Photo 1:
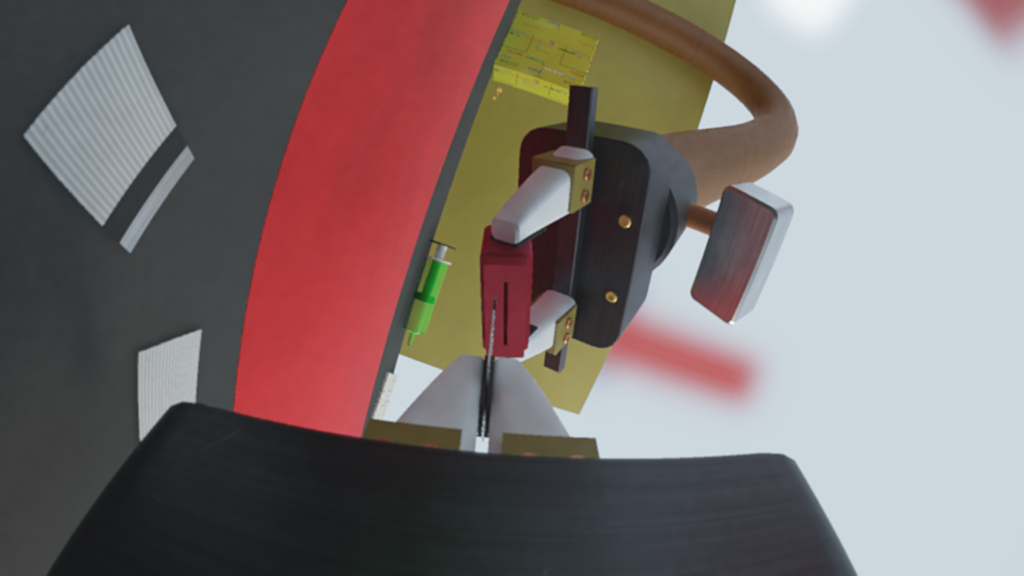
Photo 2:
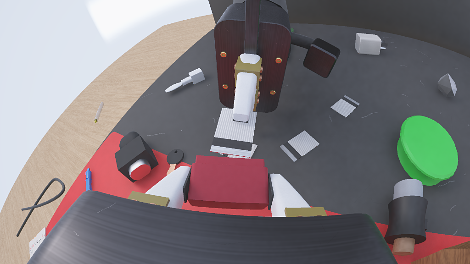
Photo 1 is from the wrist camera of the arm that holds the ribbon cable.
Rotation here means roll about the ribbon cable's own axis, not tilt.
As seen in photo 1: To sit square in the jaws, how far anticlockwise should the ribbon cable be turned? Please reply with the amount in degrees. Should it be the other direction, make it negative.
0
